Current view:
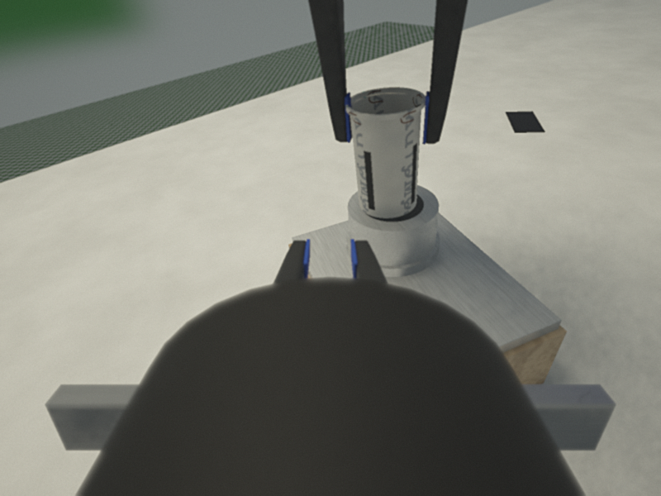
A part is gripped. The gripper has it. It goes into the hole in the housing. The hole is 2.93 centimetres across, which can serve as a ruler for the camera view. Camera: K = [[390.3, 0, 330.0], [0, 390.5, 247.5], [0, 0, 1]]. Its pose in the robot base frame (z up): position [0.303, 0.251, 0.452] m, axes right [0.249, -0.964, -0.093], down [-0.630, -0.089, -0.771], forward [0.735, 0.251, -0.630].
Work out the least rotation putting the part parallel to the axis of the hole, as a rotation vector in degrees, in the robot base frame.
[1, 0, 0]

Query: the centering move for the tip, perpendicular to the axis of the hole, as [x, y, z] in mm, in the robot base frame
[-1.2, -2.6, 0.0]

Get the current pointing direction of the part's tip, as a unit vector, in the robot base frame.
[0.01, -0.02, -1.00]

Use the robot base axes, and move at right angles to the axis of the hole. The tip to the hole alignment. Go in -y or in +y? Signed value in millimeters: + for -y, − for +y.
2.6

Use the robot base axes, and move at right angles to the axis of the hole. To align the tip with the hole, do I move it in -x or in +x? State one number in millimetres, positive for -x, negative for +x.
1.2

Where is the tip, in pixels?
(387, 201)

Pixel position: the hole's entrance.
(392, 204)

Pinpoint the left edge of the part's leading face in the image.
(359, 202)

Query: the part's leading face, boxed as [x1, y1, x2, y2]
[359, 187, 416, 217]

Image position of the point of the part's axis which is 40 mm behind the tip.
(385, 120)

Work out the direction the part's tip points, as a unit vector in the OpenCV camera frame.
[0.11, 0.77, 0.63]

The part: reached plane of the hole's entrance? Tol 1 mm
Yes

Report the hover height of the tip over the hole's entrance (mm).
0.4 mm

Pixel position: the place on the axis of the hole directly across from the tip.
(392, 203)

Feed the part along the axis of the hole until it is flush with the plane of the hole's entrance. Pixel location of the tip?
(387, 202)
